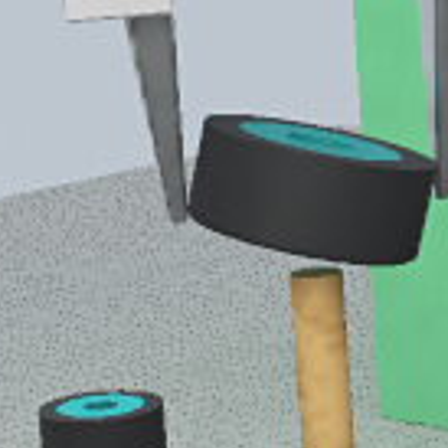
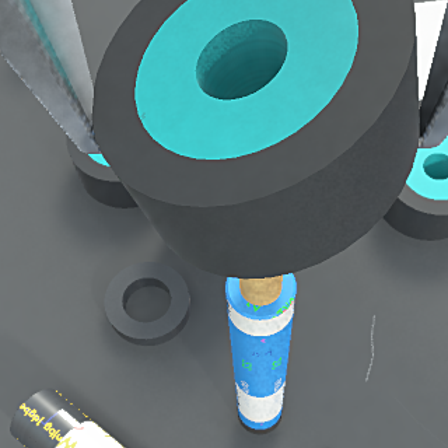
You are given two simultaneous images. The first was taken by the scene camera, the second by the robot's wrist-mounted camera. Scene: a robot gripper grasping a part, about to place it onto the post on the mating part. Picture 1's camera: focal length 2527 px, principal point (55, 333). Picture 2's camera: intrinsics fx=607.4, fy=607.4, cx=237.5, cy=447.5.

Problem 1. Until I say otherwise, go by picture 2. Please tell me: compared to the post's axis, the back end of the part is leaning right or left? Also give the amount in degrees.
Left, 15.7 degrees

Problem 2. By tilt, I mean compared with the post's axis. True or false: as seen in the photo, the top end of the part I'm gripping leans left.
True

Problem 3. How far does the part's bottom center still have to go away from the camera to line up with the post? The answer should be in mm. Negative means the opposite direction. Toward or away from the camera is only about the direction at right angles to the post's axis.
2.7

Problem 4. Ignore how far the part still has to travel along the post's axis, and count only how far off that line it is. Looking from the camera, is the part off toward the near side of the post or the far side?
Near side
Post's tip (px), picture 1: (315, 272)
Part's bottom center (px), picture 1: (300, 235)
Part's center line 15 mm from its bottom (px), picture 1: (318, 149)
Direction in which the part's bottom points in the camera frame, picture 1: [-0.18, 0.96, 0.23]
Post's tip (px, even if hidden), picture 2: (261, 168)
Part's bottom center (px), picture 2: (274, 156)
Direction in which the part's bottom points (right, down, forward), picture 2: [0.30, 0.26, 0.92]
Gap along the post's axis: 5.9 mm
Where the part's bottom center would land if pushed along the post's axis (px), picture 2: (273, 184)
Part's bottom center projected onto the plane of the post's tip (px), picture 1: (303, 270)
